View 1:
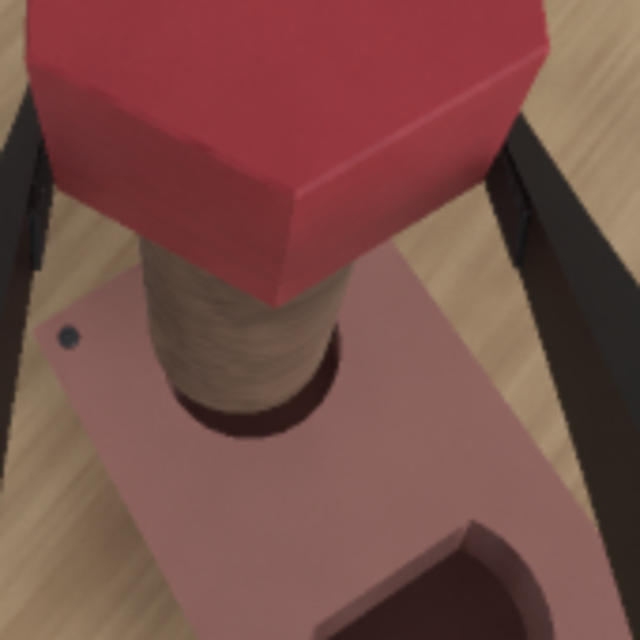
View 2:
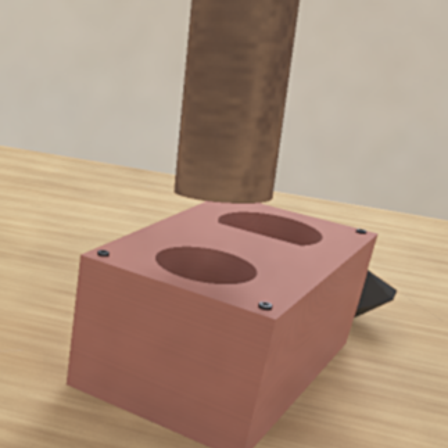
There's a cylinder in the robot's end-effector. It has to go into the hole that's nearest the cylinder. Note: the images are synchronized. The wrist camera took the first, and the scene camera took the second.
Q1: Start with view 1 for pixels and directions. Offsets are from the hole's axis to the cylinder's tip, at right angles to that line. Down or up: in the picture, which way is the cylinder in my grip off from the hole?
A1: down
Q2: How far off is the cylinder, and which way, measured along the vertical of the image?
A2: 1 mm toward the bottom
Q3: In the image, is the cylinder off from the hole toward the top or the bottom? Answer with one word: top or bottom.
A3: bottom
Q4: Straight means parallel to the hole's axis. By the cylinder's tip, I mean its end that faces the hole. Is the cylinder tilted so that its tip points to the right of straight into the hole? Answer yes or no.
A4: no
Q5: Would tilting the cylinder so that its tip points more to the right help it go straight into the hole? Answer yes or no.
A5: yes
